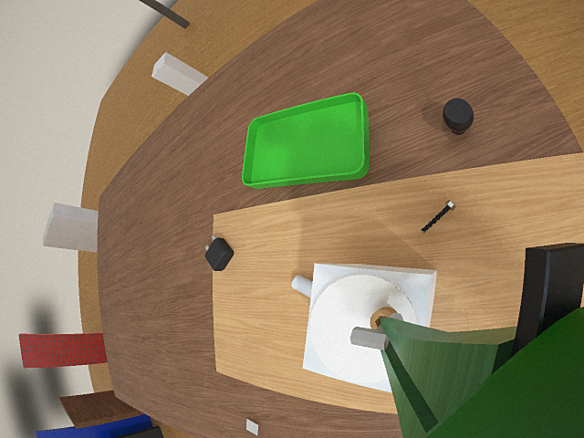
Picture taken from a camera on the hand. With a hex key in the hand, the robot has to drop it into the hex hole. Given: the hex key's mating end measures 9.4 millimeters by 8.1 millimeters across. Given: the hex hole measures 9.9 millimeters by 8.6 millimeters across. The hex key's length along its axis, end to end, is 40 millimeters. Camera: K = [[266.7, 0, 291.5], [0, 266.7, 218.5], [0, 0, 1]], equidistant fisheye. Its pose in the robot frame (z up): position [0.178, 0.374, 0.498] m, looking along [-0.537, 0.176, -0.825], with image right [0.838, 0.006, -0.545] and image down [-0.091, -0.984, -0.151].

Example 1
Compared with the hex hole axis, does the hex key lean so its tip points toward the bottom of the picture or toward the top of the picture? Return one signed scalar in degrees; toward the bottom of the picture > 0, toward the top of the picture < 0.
-4

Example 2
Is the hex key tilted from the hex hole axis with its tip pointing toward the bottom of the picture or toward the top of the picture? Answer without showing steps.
Up

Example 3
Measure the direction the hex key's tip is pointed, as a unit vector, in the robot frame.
[0.06, 0.08, -0.99]

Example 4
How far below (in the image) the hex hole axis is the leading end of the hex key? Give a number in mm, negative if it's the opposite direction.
-3.6

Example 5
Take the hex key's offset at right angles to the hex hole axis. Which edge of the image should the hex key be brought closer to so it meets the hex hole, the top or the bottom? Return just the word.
bottom

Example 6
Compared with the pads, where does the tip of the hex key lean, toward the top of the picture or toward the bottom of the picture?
Down

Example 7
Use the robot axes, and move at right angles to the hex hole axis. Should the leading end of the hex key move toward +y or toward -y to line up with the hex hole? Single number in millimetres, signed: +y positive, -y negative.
-3.7

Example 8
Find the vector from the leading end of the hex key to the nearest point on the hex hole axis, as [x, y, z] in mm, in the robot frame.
[-10.3, -3.7, 0.0]

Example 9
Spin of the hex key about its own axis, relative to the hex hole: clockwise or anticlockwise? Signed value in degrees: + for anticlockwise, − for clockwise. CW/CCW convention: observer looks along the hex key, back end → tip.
2

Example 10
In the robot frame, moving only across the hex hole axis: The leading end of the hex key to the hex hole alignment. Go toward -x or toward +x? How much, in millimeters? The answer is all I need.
-x, 10.3 mm
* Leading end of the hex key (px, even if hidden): (396, 319)
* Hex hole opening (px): (382, 322)
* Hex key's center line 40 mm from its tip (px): (374, 342)
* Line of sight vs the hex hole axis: 18 degrees
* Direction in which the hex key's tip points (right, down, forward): [0.60, 0.07, 0.80]
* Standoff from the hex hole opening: 6.7 mm
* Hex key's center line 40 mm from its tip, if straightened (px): (379, 336)
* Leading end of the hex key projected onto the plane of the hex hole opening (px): (398, 317)
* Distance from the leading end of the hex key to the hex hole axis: 10.9 mm
